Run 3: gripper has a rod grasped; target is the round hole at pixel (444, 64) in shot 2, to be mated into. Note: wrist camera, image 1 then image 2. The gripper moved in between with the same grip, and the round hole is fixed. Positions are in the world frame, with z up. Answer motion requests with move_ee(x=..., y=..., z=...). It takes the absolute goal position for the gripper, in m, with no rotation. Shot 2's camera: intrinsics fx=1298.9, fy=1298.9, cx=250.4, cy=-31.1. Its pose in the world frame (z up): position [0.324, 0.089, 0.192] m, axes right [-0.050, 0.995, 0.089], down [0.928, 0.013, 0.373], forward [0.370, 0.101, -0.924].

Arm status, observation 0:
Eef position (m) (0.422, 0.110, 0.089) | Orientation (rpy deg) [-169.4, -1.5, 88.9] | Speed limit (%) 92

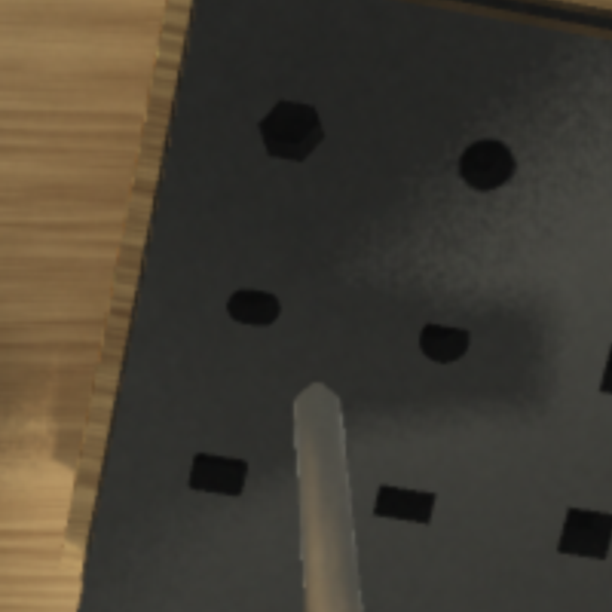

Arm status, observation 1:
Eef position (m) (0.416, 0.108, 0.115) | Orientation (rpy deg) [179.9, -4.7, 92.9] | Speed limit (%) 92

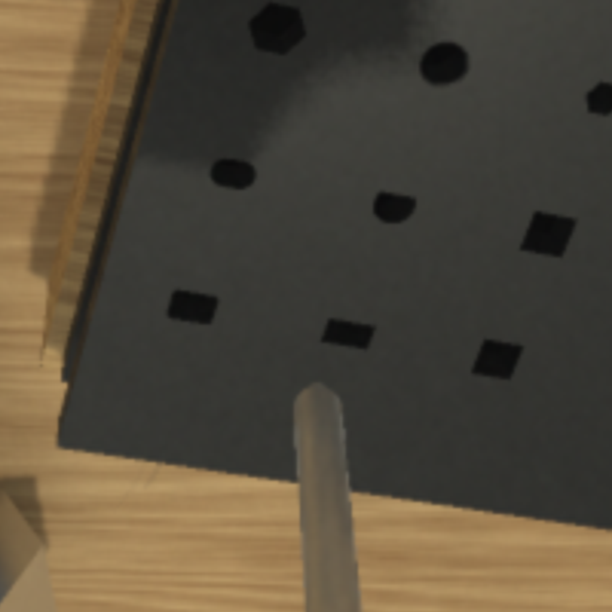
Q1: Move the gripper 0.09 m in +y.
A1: move_ee(x=0.416, y=0.198, z=0.115)
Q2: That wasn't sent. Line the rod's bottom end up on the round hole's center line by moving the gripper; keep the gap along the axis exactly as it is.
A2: move_ee(x=0.396, y=0.129, z=0.115)
